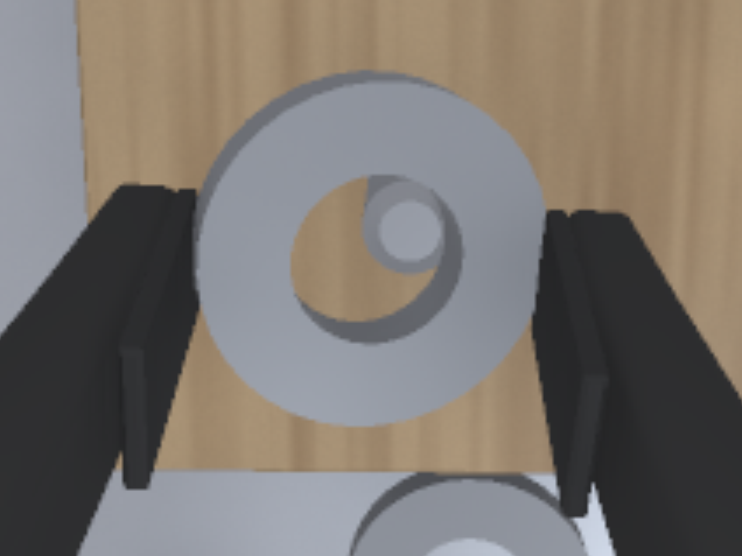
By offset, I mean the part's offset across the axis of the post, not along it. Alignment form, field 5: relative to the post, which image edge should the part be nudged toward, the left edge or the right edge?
Right edge
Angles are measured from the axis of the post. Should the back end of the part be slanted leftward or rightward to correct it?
It should be slanted leftward.
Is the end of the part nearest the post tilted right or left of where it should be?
left
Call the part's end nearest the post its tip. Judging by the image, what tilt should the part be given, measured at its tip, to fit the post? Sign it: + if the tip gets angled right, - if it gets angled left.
15°
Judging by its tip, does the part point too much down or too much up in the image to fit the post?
up
